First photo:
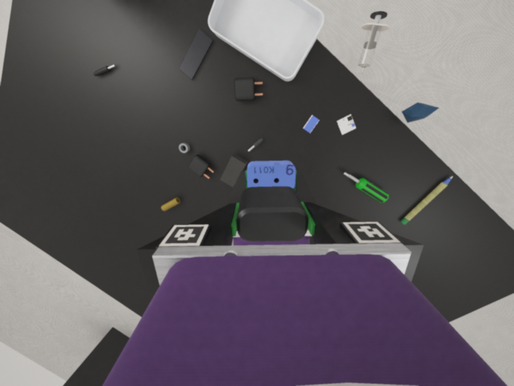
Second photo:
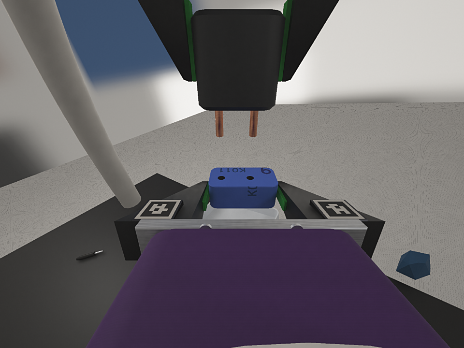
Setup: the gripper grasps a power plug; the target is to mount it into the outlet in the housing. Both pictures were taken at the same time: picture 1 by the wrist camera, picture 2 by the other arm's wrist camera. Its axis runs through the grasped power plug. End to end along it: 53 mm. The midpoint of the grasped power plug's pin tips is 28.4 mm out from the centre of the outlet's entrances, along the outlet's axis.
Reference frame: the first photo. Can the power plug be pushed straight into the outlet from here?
Yes. It's lined up and straight, so slide it straight in.

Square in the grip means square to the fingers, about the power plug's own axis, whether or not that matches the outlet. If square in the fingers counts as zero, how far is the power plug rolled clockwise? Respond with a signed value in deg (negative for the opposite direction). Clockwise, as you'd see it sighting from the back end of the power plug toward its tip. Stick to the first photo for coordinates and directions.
0.0
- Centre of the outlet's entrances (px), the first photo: (266, 180)
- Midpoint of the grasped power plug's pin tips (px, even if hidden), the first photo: (267, 191)
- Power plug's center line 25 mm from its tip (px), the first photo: (269, 204)
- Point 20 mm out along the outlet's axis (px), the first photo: (267, 188)
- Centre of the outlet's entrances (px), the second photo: (235, 177)
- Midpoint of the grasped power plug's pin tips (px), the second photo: (236, 136)
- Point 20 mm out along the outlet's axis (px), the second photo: (236, 149)
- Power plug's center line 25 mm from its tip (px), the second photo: (236, 88)
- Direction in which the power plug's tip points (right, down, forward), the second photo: [0.00, 0.85, 0.52]
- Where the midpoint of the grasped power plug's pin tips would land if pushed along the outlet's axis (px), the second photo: (235, 177)
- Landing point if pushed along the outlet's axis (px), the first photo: (266, 180)

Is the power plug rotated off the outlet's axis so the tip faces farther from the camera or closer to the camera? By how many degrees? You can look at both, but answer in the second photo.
0.0°
